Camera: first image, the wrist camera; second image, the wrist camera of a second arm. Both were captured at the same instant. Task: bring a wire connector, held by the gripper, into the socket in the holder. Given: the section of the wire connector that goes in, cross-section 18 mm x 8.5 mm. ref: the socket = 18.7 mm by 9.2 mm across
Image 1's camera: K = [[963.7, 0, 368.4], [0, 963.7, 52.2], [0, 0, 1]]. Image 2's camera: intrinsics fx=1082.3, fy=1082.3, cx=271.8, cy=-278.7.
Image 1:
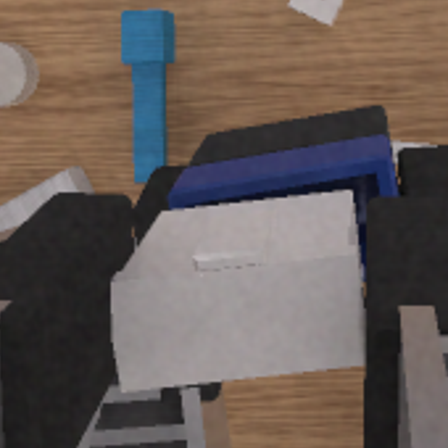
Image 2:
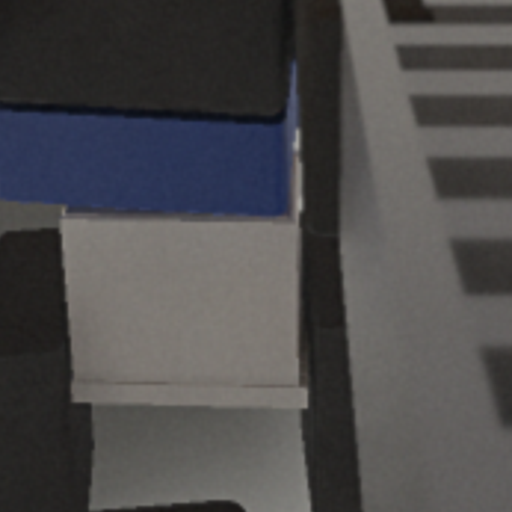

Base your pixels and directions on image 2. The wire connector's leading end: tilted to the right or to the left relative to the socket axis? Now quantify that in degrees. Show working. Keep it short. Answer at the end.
Leading end at (184, 179)
10 mm back along its center line: (189, 283)
If it were straight, that would be at (188, 283)
The difference has a component of 1.2 px to the right
At about 12.25 px/mm, that's 1.2 / 12.25 = 0.1 mm
Its rear end leans asin(0.1 / 10) = 1° that way, so its leading end points to the left
Answer: Left, 1°

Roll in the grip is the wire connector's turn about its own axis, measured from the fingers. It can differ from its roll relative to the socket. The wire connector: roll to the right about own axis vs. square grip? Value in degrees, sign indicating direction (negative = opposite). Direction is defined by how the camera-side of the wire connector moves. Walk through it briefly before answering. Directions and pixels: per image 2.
Across its leading end, its midline runs from (72, 178) to (297, 181)
Square in the fingers, that would run from (69, 188) to (296, 171)
So it's rolled about 8° to the left
Answer: -8

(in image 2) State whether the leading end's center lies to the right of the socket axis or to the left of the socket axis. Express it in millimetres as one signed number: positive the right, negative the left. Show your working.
Leading end at (184, 179), socket at (154, 157)
Gap along the axis ≈ 2.3 mm
Pushed straight in, it lands at (183, 155)
Its miss has a component of 29.3 px to the right
Scale that way ≈ 12.75 px/mm
Offset = 29.3 / 12.75 = 2.3 mm
Answer: 2.3

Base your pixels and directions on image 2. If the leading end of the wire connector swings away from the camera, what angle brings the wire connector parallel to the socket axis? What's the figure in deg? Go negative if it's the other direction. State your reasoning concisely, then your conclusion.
Leading end at (184, 179)
10 mm back along its center line: (189, 283)
If it were straight, that would be at (188, 283)
The difference has a component of 0.2 px nearer to the camera
At about 9.31 px/mm, that's 0.2 / 9.31 = 0.0 mm
Its rear end leans asin(0.0 / 10) = 0° that way
Answer: 0

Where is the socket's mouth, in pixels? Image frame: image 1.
(289, 234)

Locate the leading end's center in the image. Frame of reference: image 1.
(263, 242)

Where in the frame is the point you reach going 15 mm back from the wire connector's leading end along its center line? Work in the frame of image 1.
(242, 309)

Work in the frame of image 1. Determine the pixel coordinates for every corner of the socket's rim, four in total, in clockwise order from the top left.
(184, 205), (376, 172), (392, 262), (203, 294)

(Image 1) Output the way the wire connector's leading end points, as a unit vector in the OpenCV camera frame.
[0.00, -0.16, 0.99]

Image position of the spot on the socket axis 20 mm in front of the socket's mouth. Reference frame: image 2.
(163, 360)

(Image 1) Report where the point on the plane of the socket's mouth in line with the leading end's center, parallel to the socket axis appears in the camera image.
(265, 234)
